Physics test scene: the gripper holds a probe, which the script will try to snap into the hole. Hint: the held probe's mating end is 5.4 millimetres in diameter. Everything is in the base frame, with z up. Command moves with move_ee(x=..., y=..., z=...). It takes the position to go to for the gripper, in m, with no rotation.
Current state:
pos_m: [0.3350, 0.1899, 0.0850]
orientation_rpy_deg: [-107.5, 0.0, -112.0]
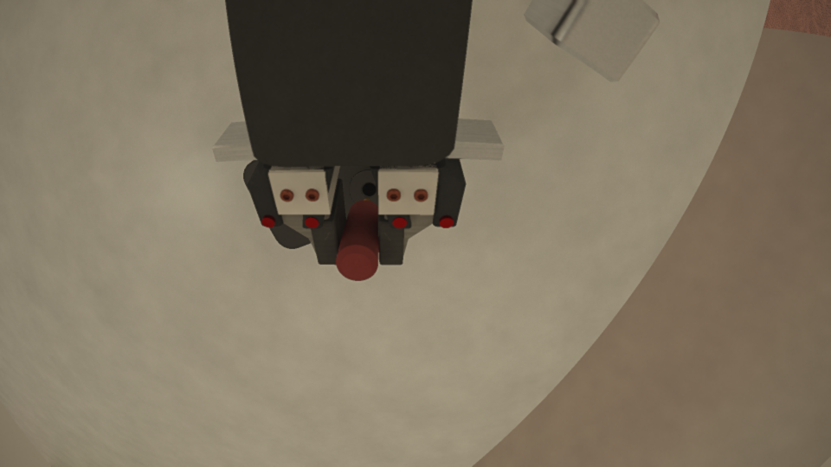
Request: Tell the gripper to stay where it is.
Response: move_ee(x=0.3350, y=0.1899, z=0.0850)
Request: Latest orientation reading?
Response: [-107.5, 0.0, -112.0]
